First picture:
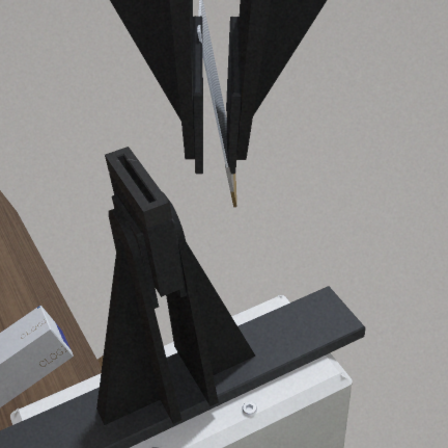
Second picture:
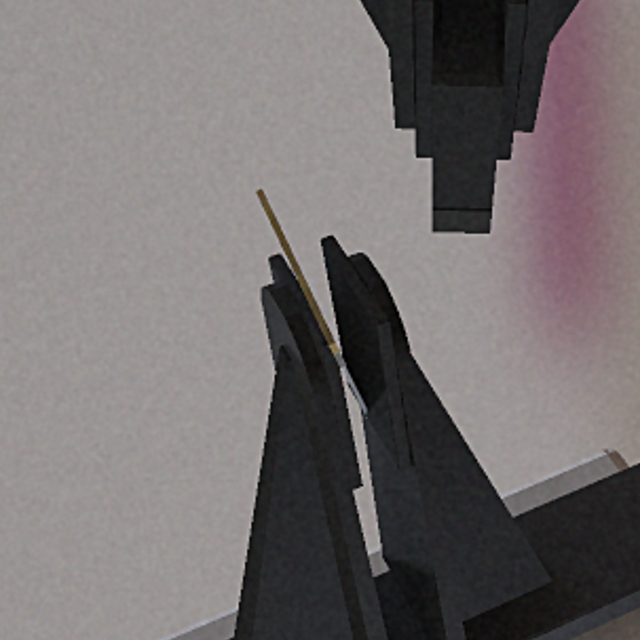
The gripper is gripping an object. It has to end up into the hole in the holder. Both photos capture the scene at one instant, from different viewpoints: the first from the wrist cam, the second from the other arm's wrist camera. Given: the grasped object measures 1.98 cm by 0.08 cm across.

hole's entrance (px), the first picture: [135, 177]
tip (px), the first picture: [234, 182]
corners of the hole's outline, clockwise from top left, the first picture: [116, 156], [123, 154], [155, 199], [149, 202]
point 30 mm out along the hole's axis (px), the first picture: [111, 58]
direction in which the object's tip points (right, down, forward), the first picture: [0.18, 0.72, 0.67]
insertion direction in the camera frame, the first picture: [0.06, 0.66, 0.74]
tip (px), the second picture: [294, 266]
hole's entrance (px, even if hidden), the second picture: [462, 133]
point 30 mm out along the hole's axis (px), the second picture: [457, 253]
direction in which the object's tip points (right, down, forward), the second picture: [-0.01, -0.21, -0.98]
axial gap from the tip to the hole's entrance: 0.17 cm
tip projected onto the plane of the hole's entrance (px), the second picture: [293, 258]
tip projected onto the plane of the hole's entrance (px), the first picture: [235, 188]
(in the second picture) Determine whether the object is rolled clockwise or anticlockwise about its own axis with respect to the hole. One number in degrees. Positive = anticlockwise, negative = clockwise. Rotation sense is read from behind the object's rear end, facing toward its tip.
-26.0
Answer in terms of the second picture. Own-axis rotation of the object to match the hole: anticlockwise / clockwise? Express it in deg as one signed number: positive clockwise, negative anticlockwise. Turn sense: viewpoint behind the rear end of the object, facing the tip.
-26.0
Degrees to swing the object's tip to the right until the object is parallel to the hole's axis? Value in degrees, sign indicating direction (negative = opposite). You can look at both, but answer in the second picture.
4.1
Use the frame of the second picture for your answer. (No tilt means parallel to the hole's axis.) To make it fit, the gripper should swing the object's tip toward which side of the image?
Right
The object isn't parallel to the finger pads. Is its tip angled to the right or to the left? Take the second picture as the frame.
left
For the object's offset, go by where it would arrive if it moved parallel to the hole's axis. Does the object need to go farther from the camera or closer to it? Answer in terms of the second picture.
Farther from the camera, by 14.7 mm.
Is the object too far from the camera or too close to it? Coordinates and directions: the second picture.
Too close to the camera, by 14.7 mm.
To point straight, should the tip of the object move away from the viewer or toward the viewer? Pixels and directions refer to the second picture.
away
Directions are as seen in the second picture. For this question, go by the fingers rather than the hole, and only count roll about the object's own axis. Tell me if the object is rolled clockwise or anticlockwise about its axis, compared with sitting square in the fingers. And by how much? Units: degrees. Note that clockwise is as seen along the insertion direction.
clockwise, 1.0°
